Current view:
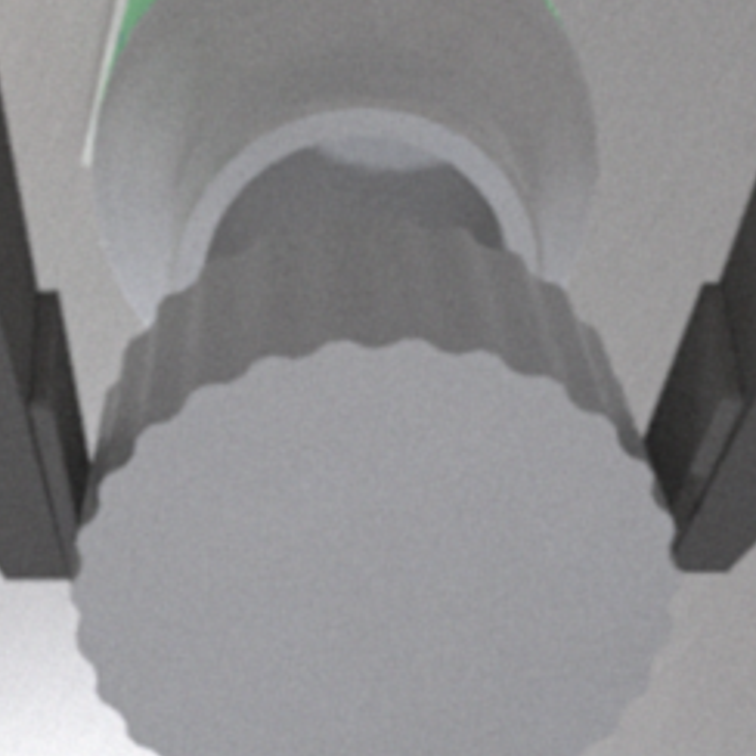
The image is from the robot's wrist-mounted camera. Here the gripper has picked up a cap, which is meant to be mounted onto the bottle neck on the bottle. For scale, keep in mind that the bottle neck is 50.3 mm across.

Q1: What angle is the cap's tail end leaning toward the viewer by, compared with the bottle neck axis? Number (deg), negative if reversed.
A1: -0.4

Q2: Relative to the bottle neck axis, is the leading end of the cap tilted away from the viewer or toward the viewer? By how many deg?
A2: 0.4° toward

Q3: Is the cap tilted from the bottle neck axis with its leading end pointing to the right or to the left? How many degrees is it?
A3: 0.6° right
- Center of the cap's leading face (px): [361, 467]
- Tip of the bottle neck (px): [356, 289]
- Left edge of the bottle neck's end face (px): [178, 311]
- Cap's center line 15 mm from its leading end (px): [367, 543]
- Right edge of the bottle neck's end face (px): [537, 266]
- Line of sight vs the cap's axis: 31.0°
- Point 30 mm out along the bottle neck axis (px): [368, 394]
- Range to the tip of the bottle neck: 21.3 cm
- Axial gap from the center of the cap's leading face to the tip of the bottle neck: 46.6 mm
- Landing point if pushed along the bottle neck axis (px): [343, 290]
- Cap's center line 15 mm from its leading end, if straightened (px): [368, 542]
